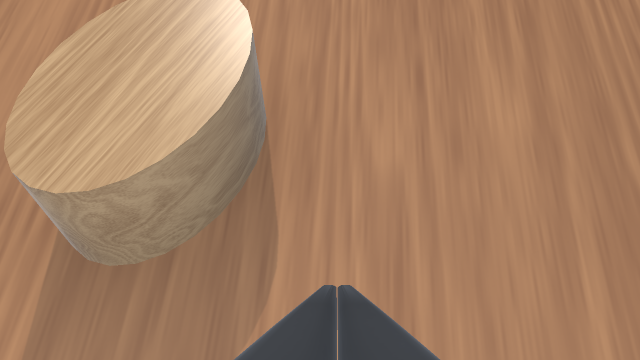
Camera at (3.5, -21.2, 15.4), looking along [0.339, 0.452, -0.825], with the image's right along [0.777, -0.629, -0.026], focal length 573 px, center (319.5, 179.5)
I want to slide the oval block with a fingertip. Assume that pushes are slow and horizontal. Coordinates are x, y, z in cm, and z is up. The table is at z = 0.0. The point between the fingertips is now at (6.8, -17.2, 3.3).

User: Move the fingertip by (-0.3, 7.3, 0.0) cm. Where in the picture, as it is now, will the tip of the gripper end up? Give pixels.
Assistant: (161, 114)

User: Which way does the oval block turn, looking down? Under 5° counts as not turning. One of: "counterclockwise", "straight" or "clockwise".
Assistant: straight

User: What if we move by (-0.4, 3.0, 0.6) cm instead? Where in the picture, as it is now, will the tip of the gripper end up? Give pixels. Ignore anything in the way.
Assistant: (243, 203)

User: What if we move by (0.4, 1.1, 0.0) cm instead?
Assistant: (319, 253)
